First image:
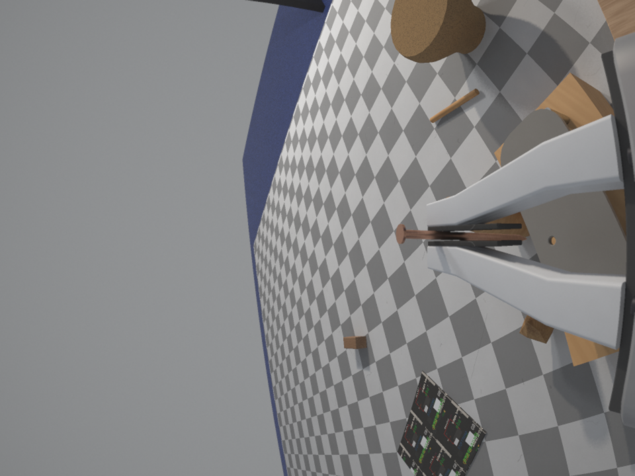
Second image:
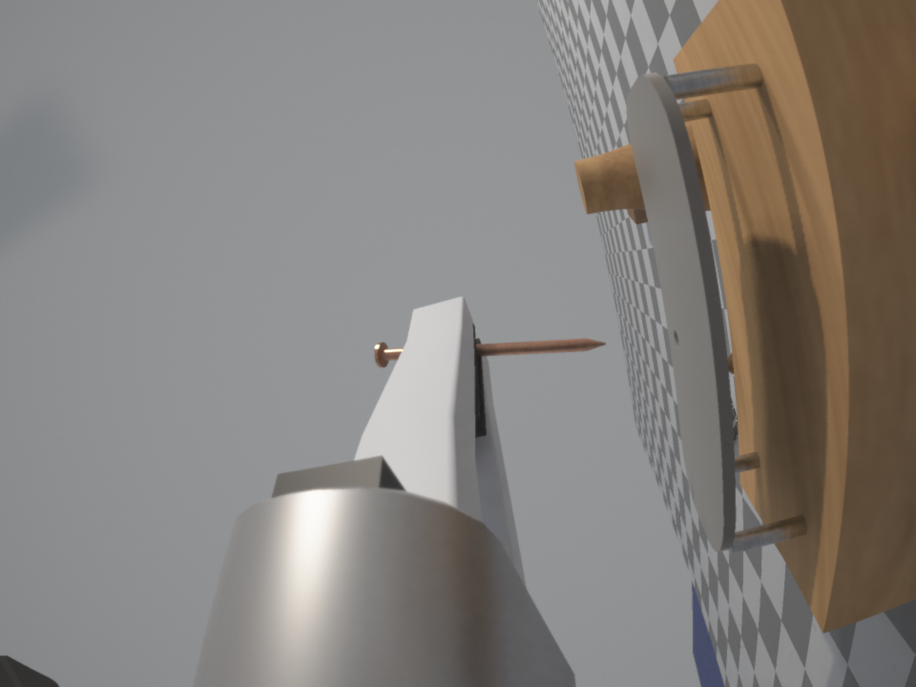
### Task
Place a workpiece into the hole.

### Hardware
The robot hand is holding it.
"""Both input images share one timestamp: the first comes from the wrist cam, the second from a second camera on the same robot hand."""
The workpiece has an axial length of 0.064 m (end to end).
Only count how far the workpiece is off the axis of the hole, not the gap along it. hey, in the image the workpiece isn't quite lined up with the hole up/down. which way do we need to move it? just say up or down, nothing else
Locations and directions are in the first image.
down
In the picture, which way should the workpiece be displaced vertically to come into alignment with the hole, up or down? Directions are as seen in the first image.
Down
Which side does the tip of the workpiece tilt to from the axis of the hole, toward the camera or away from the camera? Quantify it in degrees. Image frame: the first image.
toward, 10°
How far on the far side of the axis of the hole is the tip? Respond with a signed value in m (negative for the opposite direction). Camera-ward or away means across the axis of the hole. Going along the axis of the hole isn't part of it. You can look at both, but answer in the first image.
0.0025
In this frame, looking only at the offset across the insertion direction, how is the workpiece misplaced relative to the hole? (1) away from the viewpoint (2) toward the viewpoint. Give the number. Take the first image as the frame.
1
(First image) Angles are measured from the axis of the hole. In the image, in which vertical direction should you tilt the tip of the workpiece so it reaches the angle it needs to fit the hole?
Up
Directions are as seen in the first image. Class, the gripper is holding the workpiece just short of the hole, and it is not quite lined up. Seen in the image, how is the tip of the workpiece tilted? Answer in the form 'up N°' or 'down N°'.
down 2°
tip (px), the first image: [526, 238]
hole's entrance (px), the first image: [551, 240]
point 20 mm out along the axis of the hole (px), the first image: [528, 241]
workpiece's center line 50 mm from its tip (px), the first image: [432, 235]
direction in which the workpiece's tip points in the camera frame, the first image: [0.98, 0.04, 0.17]
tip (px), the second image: [605, 343]
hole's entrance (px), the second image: [676, 339]
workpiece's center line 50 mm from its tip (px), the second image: [425, 352]
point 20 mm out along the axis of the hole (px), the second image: [601, 354]
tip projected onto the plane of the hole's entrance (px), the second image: [673, 329]
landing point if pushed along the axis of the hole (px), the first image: [547, 238]
